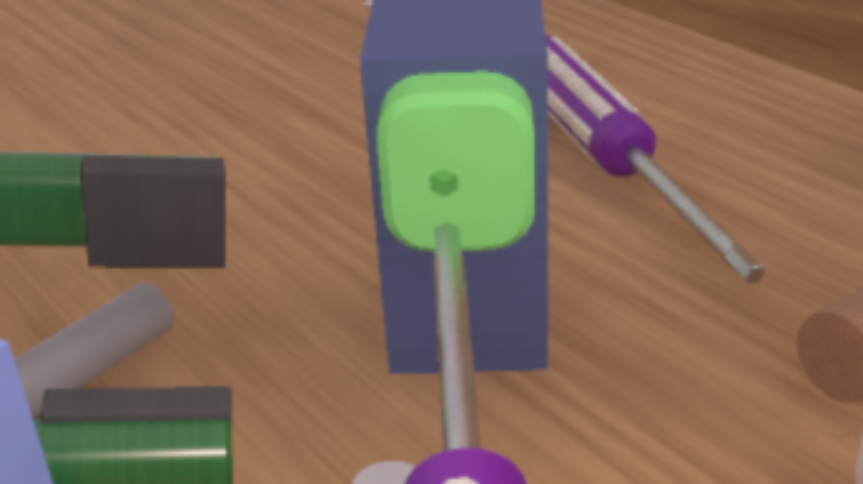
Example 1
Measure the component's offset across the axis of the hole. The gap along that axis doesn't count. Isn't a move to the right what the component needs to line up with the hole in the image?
No

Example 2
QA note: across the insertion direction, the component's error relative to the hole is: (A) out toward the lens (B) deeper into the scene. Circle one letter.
B

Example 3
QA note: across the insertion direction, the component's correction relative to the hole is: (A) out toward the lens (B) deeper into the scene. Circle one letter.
A

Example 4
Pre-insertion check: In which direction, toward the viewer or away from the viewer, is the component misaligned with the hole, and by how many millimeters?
Away from the viewer, 4.7 mm

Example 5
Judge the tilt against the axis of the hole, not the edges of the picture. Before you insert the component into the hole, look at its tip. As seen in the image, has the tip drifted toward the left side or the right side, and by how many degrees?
The left side, 3.2 degrees
